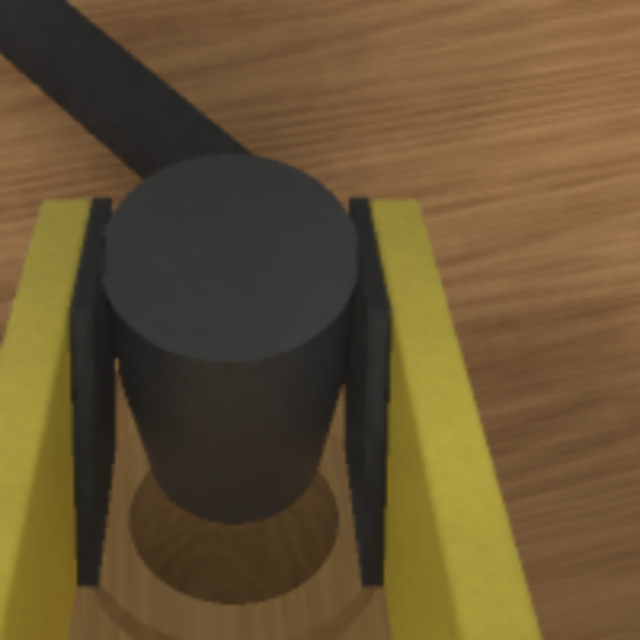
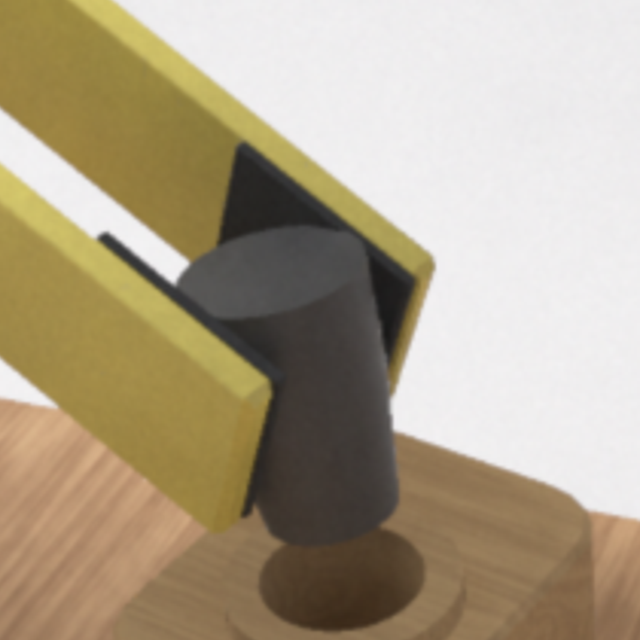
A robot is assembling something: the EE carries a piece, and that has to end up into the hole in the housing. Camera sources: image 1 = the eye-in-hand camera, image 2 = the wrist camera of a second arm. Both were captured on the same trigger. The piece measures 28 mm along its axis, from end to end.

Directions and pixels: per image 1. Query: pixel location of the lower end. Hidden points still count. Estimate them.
(234, 446)

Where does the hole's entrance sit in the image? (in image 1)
(234, 516)

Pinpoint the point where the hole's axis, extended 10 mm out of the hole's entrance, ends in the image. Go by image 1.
(234, 446)

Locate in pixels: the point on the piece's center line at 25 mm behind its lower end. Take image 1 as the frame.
(230, 278)

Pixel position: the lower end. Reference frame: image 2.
(332, 507)

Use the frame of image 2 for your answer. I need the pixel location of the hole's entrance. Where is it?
(342, 576)

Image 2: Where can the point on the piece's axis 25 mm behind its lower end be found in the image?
(277, 300)

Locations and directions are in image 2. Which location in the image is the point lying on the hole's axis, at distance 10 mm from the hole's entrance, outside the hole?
(331, 506)

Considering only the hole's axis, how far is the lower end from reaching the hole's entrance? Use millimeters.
10 mm

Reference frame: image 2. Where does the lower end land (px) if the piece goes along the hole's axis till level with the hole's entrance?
(342, 576)

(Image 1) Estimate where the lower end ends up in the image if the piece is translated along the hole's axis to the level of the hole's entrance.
(234, 516)

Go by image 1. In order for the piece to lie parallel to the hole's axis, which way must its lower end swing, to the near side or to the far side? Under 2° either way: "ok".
near side

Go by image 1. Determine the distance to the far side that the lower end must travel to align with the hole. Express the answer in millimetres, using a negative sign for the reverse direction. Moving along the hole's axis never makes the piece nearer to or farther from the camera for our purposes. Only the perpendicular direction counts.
0

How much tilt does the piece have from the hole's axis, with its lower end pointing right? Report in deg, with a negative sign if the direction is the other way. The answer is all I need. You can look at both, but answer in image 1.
1

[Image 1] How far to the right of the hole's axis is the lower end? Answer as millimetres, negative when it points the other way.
0
